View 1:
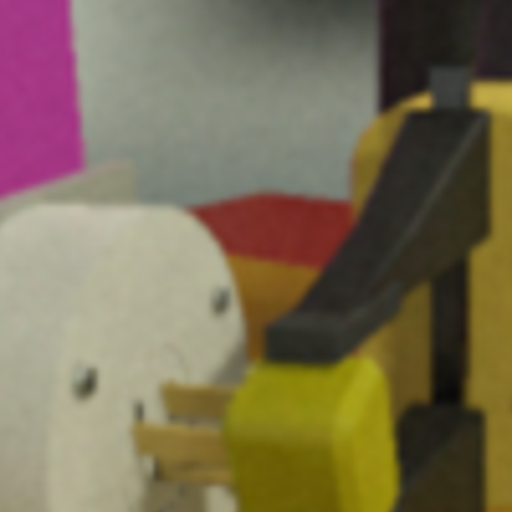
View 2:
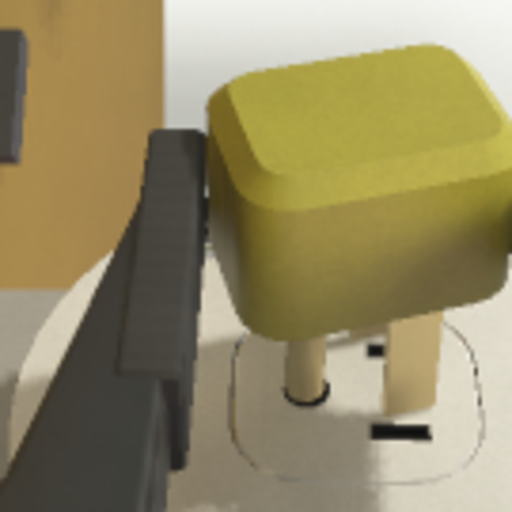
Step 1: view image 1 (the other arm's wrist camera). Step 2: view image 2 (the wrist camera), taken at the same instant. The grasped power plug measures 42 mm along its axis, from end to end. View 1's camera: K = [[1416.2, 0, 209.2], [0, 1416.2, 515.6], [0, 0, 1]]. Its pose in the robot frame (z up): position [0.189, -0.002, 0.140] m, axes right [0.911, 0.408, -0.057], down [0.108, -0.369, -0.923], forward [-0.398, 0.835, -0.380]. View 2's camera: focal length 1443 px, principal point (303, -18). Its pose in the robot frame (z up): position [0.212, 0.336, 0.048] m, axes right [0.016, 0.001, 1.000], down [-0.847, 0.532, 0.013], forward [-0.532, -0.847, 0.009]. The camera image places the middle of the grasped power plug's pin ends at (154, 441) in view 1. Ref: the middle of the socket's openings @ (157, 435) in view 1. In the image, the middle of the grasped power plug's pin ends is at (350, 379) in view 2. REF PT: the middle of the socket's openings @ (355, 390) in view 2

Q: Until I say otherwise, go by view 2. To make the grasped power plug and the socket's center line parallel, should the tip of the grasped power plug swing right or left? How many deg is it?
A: 0°
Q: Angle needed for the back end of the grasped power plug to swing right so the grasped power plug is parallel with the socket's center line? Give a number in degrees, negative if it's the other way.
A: 0
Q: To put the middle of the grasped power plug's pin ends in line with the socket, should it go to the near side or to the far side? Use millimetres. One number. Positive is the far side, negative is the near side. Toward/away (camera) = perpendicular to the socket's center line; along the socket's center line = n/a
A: -2
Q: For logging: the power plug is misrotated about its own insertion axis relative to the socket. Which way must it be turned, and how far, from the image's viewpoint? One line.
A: clockwise 17 degrees
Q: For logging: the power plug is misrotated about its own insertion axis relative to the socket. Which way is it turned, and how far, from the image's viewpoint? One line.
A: counterclockwise 17 degrees
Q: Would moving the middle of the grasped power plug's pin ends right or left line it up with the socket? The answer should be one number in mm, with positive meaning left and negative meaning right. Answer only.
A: -1
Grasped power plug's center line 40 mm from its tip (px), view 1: (366, 461)
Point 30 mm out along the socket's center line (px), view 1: (313, 450)
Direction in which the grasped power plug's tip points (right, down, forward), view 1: [-0.91, -0.11, 0.40]
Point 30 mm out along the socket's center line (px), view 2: (364, 201)
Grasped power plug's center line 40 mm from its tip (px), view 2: (362, 118)
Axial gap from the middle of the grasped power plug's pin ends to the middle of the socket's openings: 0 mm
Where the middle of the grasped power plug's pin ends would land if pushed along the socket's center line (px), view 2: (350, 379)
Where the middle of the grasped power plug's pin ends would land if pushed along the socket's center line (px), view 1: (154, 441)
